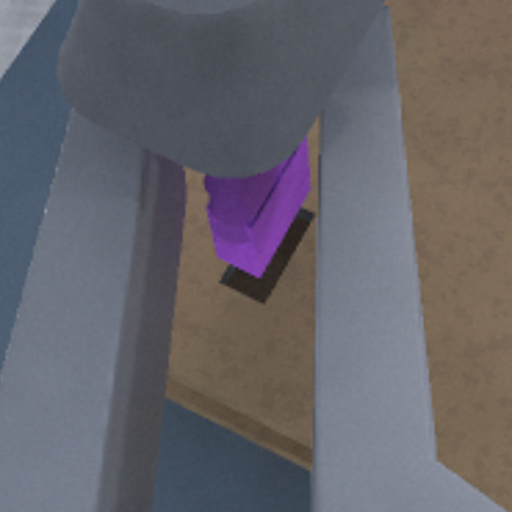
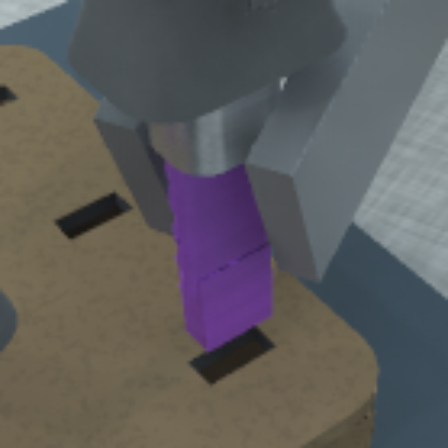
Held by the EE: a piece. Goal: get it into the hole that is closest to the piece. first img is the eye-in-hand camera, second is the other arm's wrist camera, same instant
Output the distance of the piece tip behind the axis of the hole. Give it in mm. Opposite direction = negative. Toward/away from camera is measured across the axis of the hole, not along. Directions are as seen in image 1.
0
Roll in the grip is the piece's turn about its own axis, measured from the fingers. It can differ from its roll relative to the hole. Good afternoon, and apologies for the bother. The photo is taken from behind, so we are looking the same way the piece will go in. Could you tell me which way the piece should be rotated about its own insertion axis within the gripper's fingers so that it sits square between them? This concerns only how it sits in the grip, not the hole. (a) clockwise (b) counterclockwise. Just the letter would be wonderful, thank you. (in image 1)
b
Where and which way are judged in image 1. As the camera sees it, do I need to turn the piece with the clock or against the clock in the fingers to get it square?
against
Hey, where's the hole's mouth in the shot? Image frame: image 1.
(267, 247)
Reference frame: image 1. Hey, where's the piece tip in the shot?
(264, 225)
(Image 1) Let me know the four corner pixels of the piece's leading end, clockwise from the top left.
(269, 174), (308, 193), (260, 277), (220, 257)
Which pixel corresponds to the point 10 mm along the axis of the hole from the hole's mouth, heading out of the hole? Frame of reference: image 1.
(262, 206)
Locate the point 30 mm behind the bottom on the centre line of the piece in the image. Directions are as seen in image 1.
(243, 70)
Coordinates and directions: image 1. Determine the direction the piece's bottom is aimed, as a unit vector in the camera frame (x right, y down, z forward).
[0.00, 0.48, 0.88]
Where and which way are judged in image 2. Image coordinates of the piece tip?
(229, 324)
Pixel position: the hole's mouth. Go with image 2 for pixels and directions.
(232, 354)
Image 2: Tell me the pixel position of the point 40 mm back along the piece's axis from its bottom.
(207, 34)
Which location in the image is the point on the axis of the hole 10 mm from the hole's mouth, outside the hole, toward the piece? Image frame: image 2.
(227, 299)
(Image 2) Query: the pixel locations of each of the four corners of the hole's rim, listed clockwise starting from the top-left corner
(187, 362), (253, 323), (276, 346), (210, 385)
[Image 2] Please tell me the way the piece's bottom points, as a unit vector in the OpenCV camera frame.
[0.02, 0.62, 0.79]
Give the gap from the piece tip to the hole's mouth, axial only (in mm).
6 mm
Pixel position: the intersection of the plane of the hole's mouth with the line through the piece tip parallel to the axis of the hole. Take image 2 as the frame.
(232, 354)
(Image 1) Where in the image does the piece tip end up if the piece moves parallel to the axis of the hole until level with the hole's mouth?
(267, 247)
